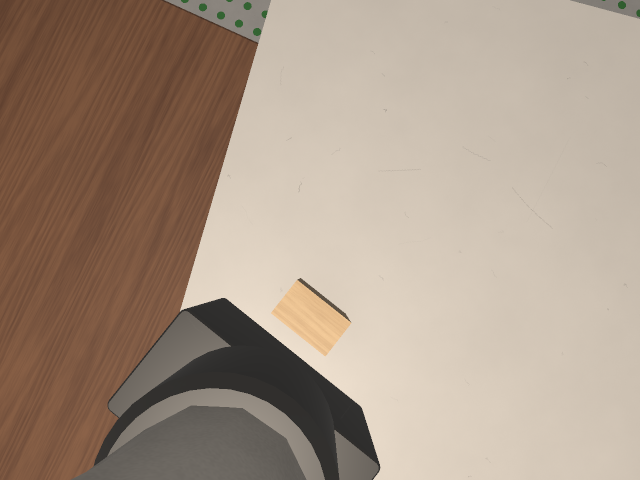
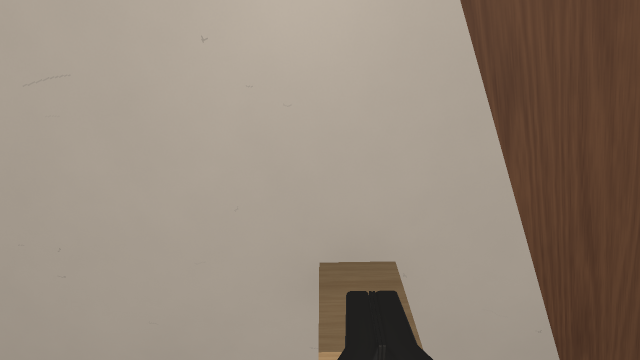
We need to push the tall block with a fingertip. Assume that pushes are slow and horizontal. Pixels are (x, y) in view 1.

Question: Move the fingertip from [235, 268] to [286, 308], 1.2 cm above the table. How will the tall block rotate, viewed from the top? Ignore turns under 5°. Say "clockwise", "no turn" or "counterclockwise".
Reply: counterclockwise
